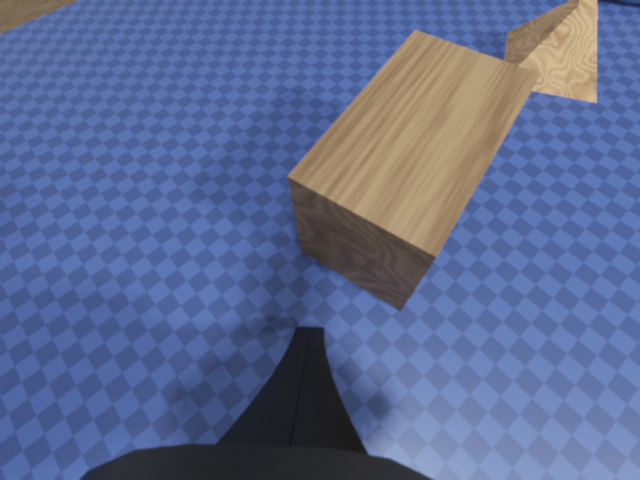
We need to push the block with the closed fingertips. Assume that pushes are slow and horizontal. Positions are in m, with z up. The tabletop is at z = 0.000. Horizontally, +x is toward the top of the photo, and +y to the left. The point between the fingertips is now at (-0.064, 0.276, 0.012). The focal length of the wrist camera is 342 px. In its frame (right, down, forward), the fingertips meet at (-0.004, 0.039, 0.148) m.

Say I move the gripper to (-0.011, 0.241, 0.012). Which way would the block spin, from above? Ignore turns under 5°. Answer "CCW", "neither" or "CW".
neither
